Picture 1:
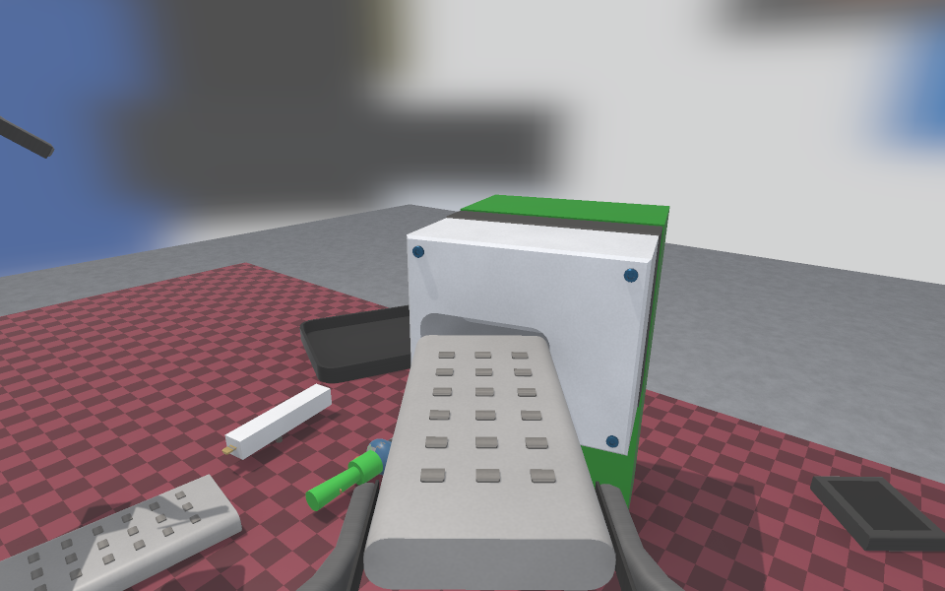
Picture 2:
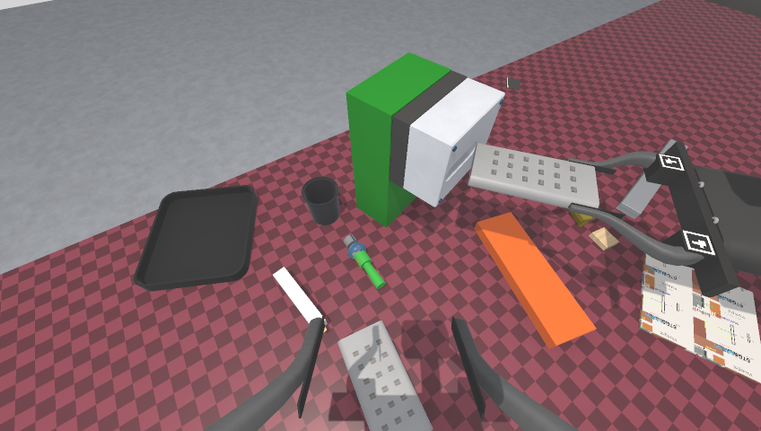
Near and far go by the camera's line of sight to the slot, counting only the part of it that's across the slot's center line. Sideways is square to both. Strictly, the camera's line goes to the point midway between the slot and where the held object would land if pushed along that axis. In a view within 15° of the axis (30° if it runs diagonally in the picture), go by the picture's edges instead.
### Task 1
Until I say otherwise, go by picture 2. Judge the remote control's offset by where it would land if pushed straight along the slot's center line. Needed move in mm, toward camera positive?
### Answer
2.2 mm
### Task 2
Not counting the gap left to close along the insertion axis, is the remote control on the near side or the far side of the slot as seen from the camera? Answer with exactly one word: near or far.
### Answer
far
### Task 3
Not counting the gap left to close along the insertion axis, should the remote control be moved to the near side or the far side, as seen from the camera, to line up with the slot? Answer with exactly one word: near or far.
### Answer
near
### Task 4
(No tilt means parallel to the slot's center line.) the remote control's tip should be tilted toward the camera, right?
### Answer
no
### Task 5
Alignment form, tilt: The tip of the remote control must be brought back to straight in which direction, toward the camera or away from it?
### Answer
The tip must be brought back 16° away from the camera.
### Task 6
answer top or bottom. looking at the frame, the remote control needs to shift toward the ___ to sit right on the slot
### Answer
bottom
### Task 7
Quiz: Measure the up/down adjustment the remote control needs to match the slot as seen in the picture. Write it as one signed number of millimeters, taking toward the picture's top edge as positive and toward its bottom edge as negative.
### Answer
-2.4 mm
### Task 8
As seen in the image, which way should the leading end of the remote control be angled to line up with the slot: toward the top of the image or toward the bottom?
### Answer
top
